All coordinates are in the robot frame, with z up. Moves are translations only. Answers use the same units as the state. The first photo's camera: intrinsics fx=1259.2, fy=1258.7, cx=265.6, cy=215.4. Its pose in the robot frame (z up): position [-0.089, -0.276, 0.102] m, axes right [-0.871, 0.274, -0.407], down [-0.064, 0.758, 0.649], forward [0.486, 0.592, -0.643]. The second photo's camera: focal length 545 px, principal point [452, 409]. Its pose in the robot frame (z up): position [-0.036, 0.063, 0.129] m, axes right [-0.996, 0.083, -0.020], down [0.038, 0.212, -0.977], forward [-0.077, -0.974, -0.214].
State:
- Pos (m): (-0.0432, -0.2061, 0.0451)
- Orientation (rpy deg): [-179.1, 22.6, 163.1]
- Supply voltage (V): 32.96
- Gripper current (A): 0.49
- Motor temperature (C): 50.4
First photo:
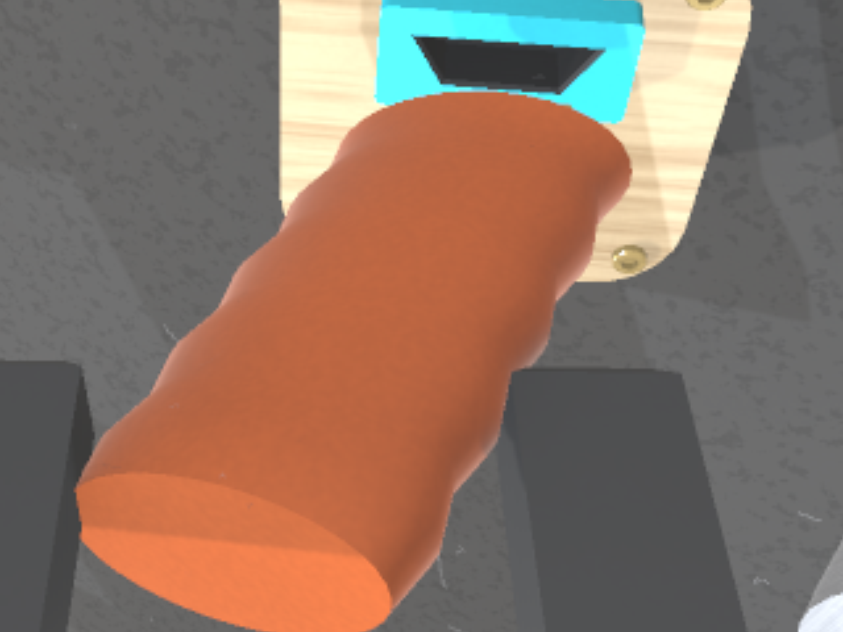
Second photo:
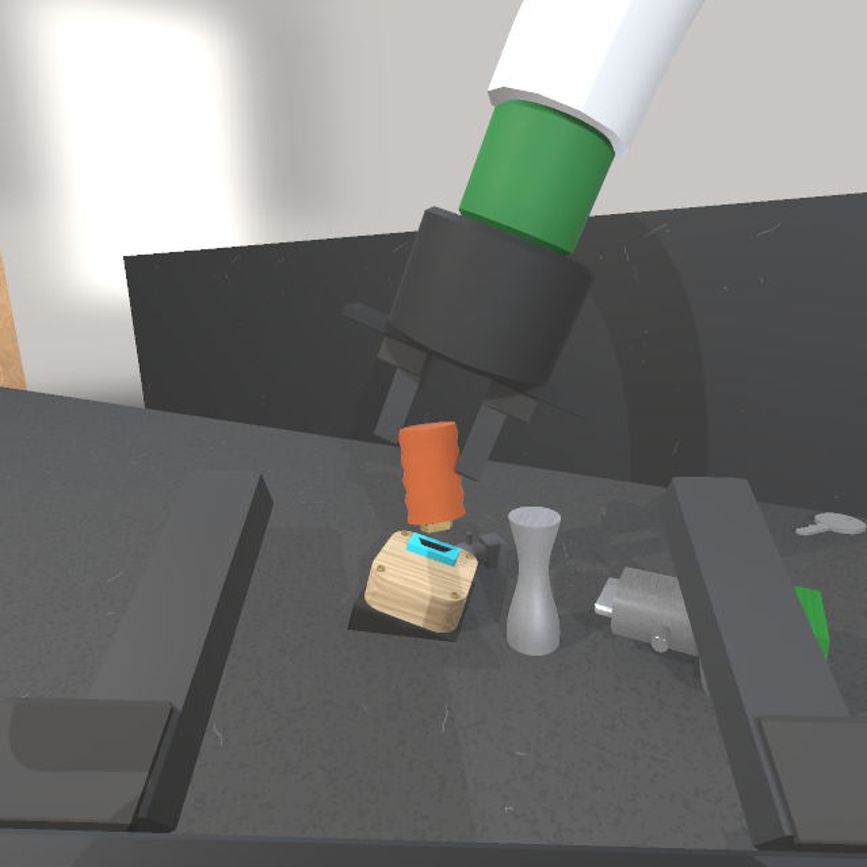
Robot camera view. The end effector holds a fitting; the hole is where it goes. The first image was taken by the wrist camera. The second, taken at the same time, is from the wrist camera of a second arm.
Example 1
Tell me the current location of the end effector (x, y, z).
(-0.0432, -0.2061, 0.0451)
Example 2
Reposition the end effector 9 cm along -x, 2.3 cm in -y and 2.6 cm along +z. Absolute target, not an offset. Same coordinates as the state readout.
(-0.1332, -0.2291, 0.0711)
